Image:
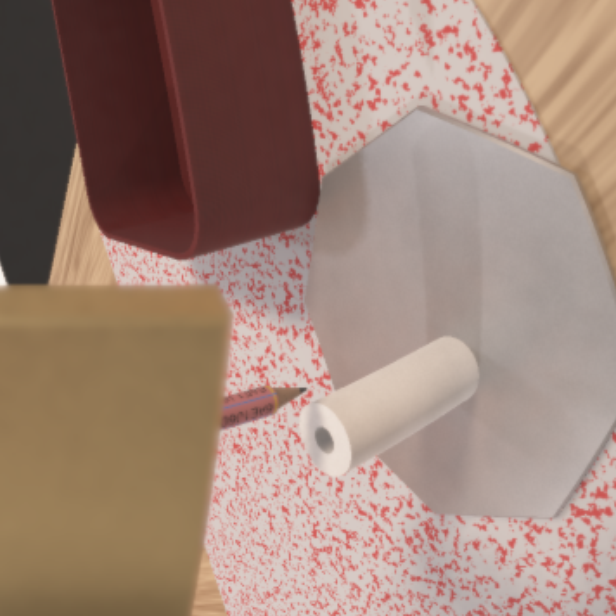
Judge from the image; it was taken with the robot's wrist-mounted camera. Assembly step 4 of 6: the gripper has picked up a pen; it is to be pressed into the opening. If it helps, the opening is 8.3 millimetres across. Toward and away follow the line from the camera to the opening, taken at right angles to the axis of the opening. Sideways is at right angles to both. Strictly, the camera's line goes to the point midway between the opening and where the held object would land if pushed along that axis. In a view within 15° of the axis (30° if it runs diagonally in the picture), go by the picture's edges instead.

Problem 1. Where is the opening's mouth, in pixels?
(324, 440)
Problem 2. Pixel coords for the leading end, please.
(306, 388)
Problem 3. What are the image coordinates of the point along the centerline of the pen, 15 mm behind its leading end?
(261, 402)
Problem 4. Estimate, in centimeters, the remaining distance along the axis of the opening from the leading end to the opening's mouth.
0.30 cm
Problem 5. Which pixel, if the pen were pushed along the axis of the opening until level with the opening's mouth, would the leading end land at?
(314, 384)
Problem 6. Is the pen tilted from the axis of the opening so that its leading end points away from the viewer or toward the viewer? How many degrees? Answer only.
5° away
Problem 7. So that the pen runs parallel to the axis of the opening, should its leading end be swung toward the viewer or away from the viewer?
Toward
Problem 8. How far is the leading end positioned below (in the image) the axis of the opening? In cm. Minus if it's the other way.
-1.49
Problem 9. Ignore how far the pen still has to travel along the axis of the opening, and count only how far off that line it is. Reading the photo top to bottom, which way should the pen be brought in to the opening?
Toward the bottom
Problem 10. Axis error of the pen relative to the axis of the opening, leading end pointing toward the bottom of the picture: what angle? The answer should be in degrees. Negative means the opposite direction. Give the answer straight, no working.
5
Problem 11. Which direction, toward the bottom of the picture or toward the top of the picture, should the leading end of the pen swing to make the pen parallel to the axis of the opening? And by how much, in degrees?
5° up
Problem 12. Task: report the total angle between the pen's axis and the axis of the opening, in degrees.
7
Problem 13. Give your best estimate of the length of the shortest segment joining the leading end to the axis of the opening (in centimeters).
1.64
